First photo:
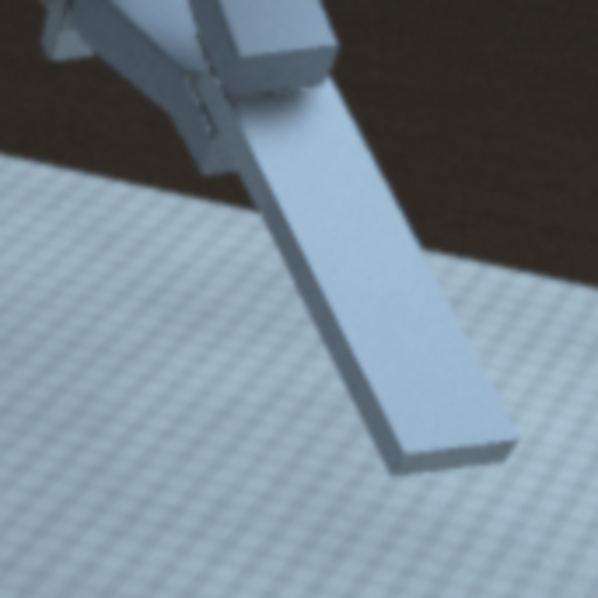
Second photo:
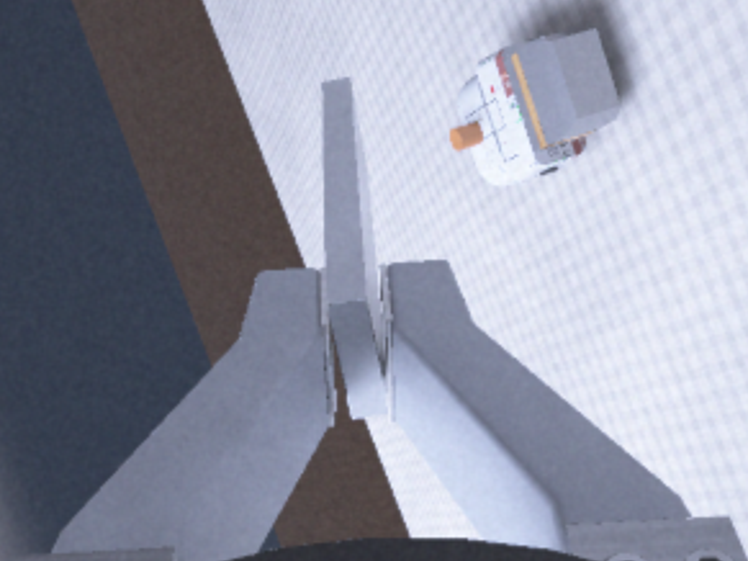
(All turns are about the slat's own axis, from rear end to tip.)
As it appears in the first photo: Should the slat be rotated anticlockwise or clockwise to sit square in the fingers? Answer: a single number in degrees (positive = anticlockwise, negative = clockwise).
7
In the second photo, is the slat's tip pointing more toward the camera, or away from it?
Away
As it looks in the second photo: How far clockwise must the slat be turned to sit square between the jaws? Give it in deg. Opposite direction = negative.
7
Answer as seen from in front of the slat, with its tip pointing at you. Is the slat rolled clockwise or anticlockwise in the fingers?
Clockwise
